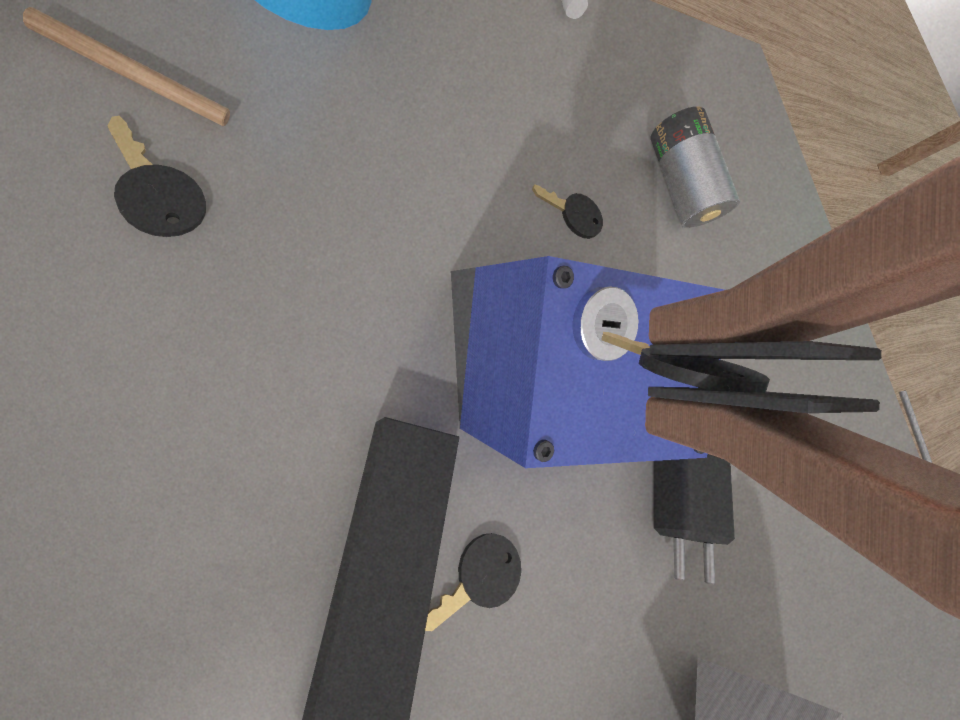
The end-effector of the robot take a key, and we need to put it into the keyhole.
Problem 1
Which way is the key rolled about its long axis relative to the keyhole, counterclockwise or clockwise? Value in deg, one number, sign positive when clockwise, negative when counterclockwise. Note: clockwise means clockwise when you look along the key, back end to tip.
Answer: -1
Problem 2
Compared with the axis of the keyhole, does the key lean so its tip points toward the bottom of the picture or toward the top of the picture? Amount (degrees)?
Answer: Up, 10°
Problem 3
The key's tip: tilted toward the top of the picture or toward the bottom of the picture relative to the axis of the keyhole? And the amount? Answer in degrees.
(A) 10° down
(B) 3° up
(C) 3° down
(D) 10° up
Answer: D
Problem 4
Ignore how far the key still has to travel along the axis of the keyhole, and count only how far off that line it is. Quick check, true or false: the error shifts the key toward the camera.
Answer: True
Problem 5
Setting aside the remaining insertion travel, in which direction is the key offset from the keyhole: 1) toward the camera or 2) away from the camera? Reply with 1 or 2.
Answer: 1
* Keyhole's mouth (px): (611, 324)
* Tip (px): (605, 335)
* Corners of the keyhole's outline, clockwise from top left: (602, 319), (620, 322), (620, 328), (601, 326)
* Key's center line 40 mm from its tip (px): (733, 381)
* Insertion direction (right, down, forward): [-0.44, -0.11, 0.89]
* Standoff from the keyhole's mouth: 12 mm
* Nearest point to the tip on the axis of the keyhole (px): (640, 326)
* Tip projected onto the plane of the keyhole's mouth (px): (578, 332)
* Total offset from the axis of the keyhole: 13 mm
